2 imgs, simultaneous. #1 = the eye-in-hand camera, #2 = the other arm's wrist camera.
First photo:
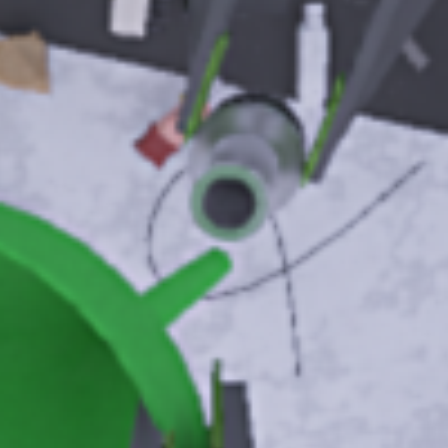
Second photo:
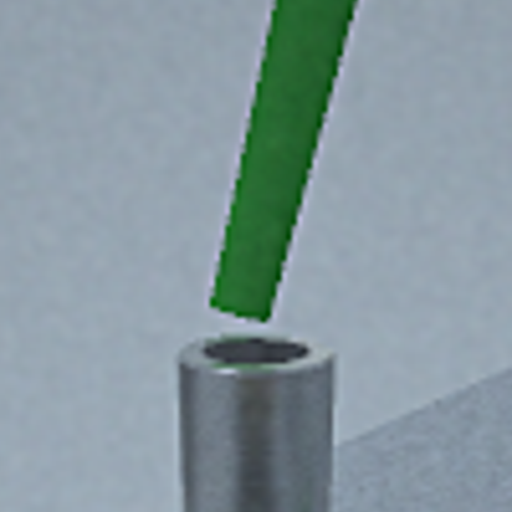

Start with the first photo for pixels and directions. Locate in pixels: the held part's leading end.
(216, 263)

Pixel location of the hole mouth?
(228, 203)

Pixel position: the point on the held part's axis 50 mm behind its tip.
(98, 352)

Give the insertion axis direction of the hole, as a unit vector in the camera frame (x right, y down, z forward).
[0.15, -0.39, 0.91]

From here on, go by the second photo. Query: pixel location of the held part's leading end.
(239, 313)

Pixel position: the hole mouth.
(256, 351)

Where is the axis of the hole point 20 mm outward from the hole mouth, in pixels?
(256, 134)

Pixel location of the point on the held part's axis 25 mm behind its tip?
(299, 66)

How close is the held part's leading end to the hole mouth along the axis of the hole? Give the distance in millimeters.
1 mm

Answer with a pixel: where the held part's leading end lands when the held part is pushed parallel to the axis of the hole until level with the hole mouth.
(239, 326)

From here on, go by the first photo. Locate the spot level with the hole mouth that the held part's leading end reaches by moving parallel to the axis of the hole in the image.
(217, 261)

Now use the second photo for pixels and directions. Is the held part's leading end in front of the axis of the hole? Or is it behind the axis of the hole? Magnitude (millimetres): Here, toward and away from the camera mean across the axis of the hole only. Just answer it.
Behind, 12 mm

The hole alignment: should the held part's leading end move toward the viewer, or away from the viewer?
Toward

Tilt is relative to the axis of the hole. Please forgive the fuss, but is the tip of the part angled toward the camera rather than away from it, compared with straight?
Yes

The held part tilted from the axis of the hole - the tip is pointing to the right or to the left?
Left

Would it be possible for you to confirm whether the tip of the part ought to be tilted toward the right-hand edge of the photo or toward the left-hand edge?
It ought to be tilted toward the right-hand edge.

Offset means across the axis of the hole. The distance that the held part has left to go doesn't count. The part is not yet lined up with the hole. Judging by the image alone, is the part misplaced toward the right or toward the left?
Toward the left
